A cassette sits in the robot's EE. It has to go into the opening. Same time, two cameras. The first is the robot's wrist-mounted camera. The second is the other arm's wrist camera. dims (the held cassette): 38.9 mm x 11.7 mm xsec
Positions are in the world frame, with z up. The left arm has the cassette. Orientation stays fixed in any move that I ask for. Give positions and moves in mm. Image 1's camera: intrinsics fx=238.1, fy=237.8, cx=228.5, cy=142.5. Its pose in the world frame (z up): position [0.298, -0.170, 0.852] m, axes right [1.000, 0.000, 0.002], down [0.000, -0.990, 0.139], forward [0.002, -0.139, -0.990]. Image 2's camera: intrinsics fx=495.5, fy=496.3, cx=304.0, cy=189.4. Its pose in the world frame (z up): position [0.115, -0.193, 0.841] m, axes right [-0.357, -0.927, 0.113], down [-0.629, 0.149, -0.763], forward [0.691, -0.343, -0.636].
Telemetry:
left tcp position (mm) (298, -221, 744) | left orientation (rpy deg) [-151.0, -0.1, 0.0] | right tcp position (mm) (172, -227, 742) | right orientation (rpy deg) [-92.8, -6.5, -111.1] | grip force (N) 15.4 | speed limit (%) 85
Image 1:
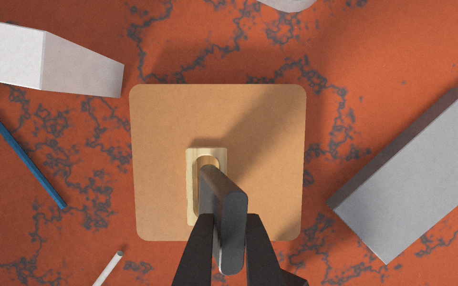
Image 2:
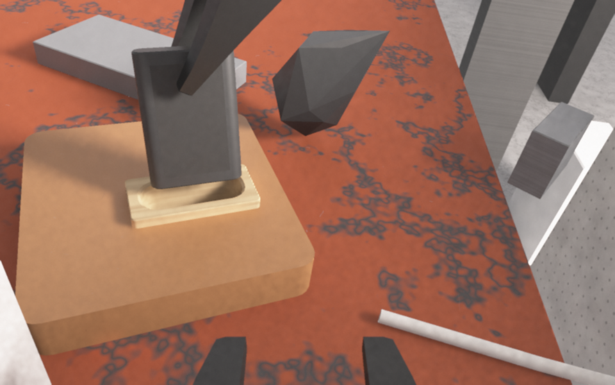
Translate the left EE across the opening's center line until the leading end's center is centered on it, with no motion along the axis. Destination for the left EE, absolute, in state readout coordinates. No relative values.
(297, -219, 744)
